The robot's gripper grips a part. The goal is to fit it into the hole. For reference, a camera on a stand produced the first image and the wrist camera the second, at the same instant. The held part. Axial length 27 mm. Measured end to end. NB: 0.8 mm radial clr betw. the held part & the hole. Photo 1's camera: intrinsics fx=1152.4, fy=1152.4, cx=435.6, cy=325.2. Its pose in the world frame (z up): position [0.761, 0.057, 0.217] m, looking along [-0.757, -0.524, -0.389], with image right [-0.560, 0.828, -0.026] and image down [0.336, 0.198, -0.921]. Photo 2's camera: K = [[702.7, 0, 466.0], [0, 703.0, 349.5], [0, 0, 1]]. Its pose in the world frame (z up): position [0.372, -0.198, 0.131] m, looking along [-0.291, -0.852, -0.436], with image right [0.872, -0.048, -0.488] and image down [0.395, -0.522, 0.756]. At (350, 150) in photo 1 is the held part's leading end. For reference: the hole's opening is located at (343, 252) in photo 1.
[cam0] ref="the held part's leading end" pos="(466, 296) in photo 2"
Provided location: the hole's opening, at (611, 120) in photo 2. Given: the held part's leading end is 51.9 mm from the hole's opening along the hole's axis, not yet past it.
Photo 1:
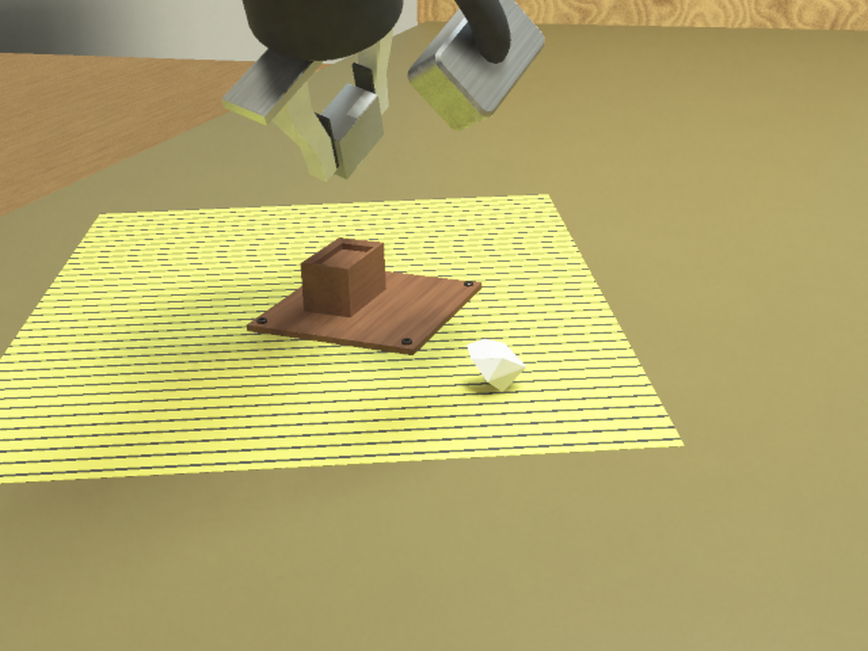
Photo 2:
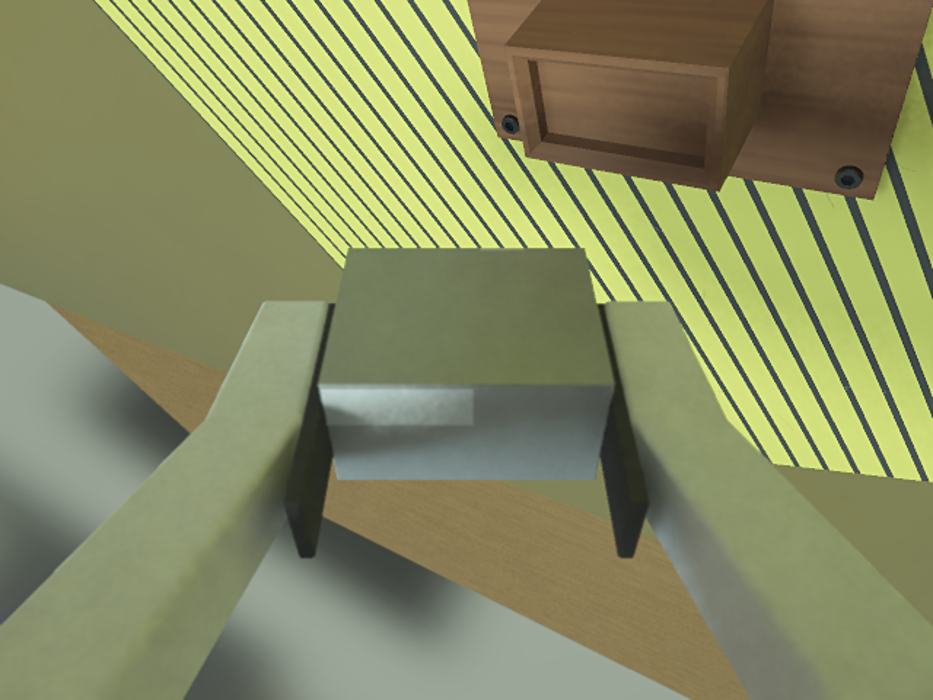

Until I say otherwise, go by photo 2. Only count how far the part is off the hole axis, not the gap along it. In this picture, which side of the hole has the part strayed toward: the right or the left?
It has strayed toward the left.
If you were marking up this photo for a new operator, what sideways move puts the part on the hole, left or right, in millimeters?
Right, 4 mm
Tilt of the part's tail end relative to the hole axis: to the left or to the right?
right
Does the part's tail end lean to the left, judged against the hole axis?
no
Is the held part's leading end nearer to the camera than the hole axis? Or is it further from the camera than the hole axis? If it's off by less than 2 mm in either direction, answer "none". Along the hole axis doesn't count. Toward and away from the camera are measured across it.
nearer
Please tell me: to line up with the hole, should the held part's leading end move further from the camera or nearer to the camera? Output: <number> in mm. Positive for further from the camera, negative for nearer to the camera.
6
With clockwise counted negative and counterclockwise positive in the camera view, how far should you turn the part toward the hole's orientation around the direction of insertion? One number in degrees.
+10°
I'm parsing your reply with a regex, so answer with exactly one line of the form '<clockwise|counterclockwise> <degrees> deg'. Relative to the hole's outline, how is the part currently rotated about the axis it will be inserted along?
clockwise 10 deg
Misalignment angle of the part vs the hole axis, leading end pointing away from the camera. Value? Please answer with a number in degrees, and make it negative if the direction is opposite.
27
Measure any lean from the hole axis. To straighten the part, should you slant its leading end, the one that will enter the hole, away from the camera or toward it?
toward
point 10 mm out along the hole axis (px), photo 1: (341, 232)
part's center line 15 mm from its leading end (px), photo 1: (346, 129)
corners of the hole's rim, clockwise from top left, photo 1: (310, 261), (341, 239), (374, 243), (344, 265)
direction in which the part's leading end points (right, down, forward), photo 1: [0.06, 0.55, 0.83]
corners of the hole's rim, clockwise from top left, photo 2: (522, 66), (705, 86), (700, 175), (537, 147)
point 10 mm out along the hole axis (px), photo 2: (589, 154)
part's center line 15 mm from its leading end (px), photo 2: (466, 367)
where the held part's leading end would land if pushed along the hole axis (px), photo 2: (609, 85)
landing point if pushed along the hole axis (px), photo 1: (356, 253)
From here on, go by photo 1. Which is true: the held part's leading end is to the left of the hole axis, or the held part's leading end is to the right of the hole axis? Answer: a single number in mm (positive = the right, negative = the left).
7
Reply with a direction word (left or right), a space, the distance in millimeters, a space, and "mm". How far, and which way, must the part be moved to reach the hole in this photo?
left 7 mm
